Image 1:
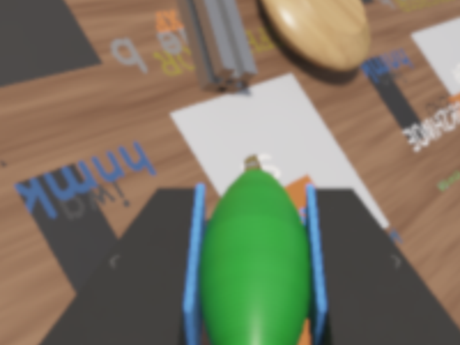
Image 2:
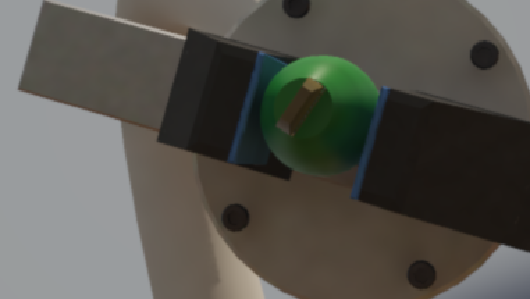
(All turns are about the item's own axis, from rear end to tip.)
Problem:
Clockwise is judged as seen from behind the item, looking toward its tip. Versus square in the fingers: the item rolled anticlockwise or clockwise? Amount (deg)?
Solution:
anticlockwise, 18°
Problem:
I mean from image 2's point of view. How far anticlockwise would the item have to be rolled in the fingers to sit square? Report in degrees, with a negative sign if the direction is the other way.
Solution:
18
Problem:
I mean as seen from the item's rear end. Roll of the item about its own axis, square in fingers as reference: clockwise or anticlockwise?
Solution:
anticlockwise
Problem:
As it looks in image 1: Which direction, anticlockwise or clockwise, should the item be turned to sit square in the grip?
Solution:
clockwise
